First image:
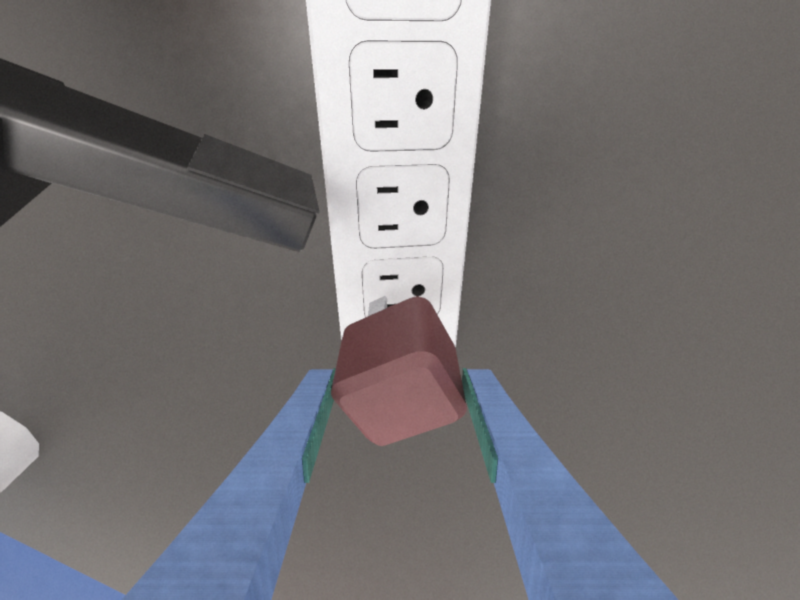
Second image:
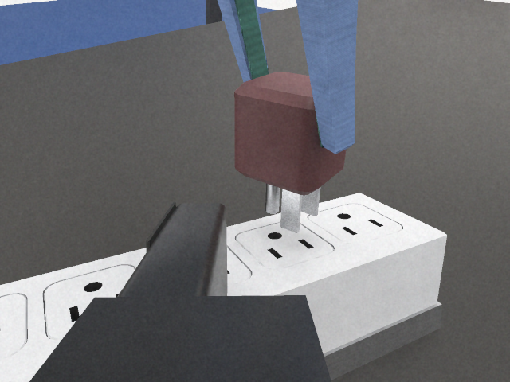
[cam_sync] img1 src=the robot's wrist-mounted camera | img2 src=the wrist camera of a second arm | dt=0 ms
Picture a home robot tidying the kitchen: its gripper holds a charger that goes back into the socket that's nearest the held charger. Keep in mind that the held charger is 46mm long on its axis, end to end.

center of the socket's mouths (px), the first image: (403, 291)
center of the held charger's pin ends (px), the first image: (400, 308)
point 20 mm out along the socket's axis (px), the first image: (411, 322)
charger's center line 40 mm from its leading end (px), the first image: (400, 392)
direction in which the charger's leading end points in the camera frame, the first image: [0.00, -0.53, 0.85]
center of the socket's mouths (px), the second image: (283, 242)
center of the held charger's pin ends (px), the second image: (286, 216)
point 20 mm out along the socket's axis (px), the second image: (282, 190)
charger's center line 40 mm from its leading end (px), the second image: (293, 102)
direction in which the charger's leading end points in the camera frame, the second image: [-0.02, 0.88, 0.48]
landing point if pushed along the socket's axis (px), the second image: (286, 245)
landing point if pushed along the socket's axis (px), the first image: (396, 291)
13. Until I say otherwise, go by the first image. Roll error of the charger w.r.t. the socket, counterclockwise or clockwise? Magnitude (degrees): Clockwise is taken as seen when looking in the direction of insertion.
counterclockwise, 27°
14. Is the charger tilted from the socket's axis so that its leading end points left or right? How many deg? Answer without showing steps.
right, 7°
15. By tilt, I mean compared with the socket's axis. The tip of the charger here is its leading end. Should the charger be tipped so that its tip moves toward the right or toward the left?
Its tip should move toward the left.
